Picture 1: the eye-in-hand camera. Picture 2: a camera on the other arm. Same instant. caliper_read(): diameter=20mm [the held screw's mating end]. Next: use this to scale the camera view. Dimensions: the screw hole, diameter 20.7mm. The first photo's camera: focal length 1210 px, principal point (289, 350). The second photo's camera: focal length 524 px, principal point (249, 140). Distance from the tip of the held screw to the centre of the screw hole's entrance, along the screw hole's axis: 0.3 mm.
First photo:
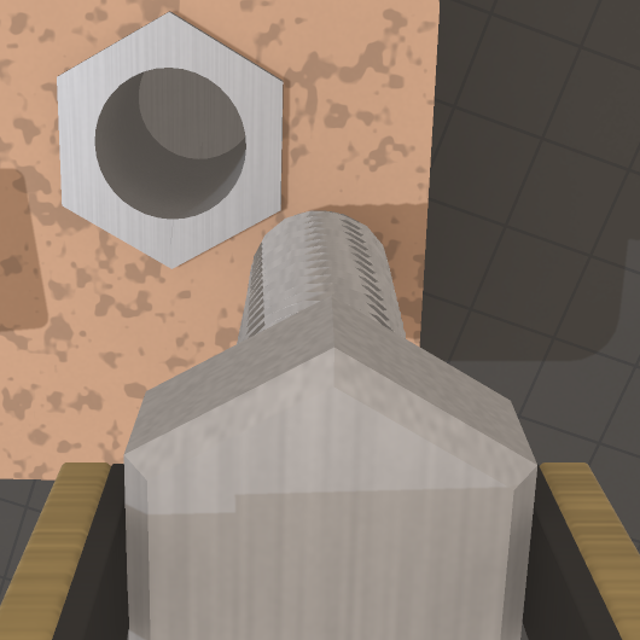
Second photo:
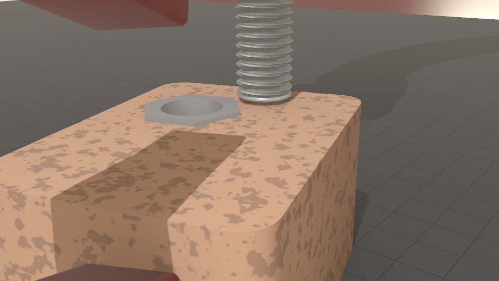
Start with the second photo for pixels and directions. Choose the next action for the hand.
Shift the held screw 25 mm left and 12 mm closer to the camera. Then push it straight in.

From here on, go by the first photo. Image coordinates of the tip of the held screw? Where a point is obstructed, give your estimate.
(319, 276)

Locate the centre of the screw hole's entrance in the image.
(170, 144)

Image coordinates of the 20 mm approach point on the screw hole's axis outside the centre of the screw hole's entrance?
(153, 172)

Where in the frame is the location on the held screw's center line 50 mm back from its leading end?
(322, 411)

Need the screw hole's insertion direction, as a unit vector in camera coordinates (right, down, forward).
[0.01, -0.32, 0.95]

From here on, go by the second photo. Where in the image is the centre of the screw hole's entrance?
(191, 106)

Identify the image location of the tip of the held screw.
(264, 95)

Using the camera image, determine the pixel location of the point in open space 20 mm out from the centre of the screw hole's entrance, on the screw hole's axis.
(188, 46)

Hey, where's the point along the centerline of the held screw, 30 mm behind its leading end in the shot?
(264, 8)

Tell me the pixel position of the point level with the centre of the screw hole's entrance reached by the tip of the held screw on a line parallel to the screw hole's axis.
(264, 96)

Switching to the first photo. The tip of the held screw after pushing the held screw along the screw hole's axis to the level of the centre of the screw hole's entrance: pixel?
(319, 275)

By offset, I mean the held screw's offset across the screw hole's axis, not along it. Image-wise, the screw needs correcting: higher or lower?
Higher

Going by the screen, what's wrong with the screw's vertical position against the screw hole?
It's low
